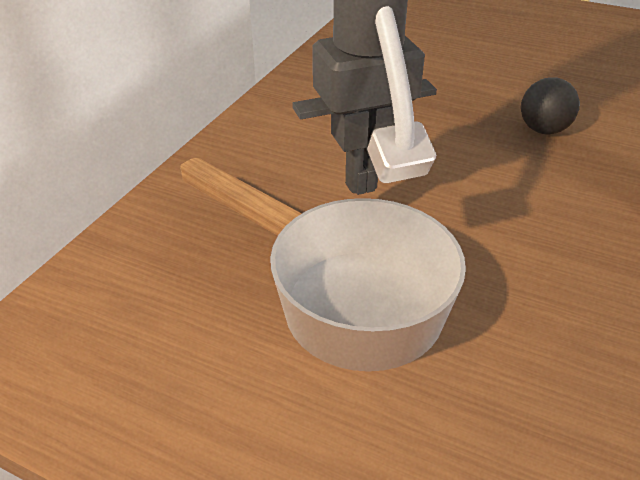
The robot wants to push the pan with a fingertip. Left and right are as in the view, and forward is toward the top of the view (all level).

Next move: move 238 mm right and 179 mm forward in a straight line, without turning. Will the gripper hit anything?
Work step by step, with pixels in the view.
Path of the gripper's tip: (361, 185) to (566, 89)
Height above the table: 41 mm to 41 mm
After 231 mm, a finger hits the ball at (534, 102).
Answer: Yes
